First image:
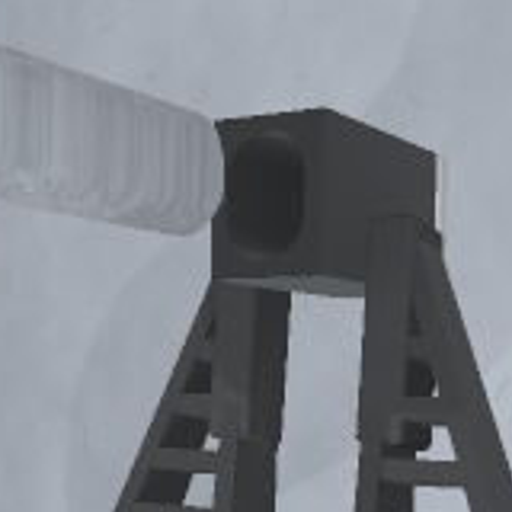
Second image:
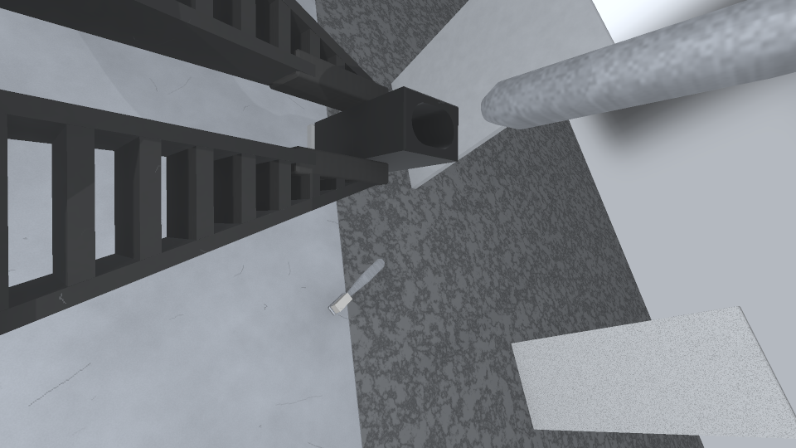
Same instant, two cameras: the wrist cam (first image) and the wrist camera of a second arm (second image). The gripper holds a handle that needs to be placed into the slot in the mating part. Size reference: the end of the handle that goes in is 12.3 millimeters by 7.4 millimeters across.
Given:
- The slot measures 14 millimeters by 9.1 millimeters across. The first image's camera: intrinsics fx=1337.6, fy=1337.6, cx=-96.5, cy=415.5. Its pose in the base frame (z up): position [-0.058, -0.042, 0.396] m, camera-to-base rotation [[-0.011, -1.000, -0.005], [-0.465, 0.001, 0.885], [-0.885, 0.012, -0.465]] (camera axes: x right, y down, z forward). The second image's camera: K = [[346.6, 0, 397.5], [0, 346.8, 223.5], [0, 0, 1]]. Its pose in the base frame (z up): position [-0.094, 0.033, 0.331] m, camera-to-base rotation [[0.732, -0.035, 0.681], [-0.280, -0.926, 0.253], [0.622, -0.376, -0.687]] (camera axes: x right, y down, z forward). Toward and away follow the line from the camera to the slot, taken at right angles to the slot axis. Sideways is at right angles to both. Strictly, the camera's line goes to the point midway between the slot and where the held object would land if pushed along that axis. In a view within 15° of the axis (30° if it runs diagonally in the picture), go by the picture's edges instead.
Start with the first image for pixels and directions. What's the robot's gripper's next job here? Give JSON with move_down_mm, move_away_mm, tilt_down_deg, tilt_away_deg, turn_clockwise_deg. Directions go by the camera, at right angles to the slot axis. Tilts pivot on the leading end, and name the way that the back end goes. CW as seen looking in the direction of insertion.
{"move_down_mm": 0.0, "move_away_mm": 0.0, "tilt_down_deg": 0, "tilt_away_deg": 0, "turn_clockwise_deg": 0}
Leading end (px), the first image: (203, 179)
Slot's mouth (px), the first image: (264, 195)
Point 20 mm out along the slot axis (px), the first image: (176, 172)
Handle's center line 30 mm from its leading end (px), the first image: (37, 134)
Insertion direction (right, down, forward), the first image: [0.64, -0.01, 0.77]
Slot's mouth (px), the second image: (434, 126)
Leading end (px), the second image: (491, 111)
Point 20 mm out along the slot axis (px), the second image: (519, 104)
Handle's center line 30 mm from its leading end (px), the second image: (701, 56)
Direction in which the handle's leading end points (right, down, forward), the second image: [-0.68, -0.01, 0.73]
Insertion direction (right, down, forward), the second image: [-0.68, -0.01, 0.73]
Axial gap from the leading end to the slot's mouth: 14 mm
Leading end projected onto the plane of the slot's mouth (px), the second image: (434, 126)
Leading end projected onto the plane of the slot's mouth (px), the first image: (264, 195)

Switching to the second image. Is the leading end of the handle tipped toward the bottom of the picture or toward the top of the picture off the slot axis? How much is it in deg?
0 degrees
